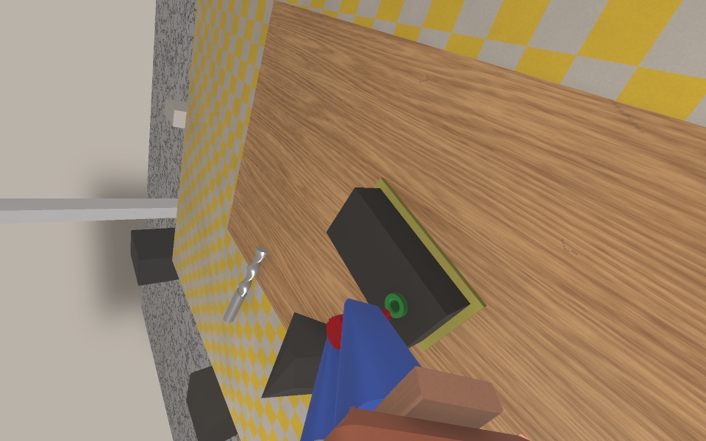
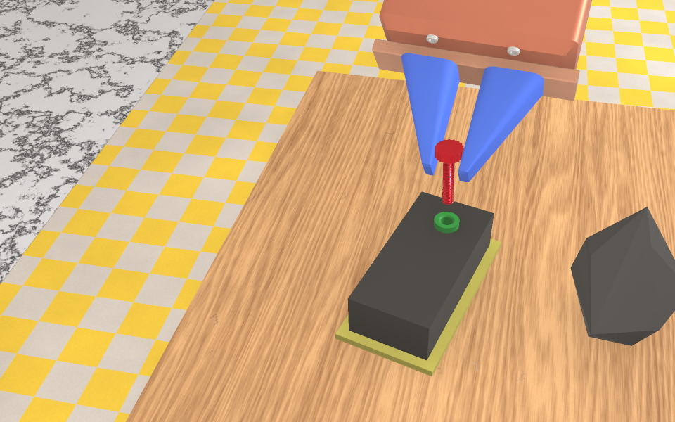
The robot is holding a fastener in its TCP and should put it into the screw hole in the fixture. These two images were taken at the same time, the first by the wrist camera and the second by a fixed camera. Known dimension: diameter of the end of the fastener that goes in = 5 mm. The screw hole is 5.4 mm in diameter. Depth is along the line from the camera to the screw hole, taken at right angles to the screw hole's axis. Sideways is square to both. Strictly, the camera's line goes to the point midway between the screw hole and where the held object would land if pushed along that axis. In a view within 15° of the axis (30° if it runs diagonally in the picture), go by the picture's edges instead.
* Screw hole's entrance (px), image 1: [393, 306]
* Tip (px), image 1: [386, 314]
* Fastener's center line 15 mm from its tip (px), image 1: [362, 323]
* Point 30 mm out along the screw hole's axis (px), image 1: [343, 324]
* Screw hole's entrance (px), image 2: [446, 219]
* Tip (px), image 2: [447, 201]
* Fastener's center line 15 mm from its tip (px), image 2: [448, 173]
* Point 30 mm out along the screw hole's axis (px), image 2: [451, 165]
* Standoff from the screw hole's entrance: 8.1 mm
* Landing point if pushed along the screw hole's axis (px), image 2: [446, 215]
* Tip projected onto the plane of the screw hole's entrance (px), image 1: [398, 310]

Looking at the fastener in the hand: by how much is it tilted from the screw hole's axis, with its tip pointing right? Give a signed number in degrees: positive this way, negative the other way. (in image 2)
3

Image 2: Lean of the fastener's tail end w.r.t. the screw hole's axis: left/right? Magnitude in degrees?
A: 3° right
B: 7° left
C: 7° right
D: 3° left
D

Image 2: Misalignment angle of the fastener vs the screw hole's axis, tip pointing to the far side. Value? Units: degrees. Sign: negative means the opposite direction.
-1

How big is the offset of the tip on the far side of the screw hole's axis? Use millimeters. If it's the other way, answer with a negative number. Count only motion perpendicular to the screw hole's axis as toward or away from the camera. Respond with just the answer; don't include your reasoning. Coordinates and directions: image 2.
3.1

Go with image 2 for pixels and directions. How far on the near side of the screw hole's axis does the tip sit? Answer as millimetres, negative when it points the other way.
-3.1

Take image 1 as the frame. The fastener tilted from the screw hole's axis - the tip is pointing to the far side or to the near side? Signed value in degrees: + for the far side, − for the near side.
3

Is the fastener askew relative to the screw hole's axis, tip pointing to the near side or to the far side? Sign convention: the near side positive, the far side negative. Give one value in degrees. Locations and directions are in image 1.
-3
